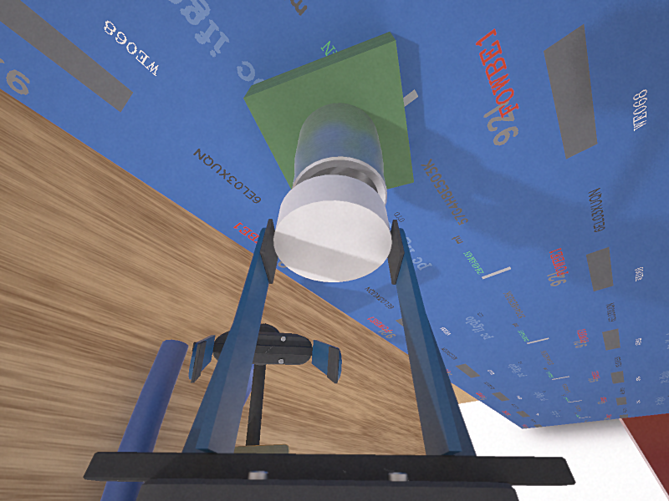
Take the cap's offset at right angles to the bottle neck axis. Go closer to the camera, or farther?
Closer.
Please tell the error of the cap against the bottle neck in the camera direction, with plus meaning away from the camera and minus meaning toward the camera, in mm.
+4 mm
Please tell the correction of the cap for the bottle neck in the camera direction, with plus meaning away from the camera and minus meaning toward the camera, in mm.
-4 mm
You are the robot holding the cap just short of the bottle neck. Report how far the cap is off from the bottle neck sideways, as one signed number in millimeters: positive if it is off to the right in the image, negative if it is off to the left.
-3 mm
